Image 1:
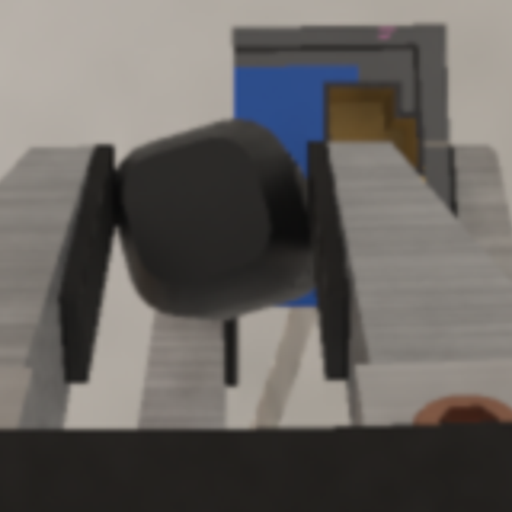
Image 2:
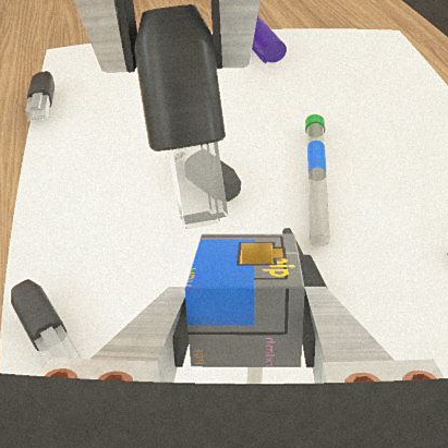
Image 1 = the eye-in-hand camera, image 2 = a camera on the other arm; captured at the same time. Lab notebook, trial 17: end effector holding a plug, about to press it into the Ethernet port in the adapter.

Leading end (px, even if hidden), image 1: (260, 246)
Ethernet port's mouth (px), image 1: (363, 144)
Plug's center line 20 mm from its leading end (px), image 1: (233, 231)
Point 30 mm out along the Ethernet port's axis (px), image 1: (389, 117)
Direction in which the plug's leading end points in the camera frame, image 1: [0.12, 0.18, 0.98]
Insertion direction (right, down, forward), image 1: [0.00, 0.13, 0.99]
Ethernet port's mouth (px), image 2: (256, 253)
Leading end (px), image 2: (198, 219)
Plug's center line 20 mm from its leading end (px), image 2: (183, 117)
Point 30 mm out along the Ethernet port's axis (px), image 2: (256, 117)
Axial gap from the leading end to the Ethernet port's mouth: 11.6 mm
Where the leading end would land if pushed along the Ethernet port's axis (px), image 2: (201, 273)
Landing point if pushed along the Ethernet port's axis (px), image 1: (259, 247)
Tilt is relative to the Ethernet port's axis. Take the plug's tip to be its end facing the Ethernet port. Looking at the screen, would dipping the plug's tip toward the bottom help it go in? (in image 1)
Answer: No
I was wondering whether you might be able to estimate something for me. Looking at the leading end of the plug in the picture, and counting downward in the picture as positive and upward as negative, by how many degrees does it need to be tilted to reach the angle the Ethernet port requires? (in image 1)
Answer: -3°
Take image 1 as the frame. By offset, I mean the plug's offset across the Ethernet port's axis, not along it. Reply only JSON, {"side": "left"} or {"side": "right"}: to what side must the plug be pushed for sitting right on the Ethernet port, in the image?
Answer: {"side": "right"}
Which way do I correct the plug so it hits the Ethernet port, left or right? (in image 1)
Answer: right
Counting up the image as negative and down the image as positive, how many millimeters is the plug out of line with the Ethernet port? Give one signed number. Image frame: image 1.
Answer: +11.0 mm
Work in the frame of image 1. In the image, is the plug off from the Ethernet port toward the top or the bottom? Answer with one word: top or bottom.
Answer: bottom
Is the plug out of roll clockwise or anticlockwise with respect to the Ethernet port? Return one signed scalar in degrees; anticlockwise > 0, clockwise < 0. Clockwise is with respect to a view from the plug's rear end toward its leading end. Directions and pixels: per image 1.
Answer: +15
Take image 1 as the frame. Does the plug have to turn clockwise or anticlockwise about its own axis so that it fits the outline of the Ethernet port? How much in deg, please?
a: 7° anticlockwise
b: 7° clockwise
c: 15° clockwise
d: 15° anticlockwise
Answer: c
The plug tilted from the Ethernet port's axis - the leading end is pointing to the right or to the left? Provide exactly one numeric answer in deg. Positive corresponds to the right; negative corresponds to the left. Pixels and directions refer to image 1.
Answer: +7
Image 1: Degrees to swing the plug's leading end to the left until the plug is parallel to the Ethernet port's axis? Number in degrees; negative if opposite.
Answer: +7
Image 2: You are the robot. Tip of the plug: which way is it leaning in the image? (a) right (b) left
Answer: a
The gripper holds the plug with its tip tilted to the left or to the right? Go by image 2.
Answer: The tip is tilted to the right.
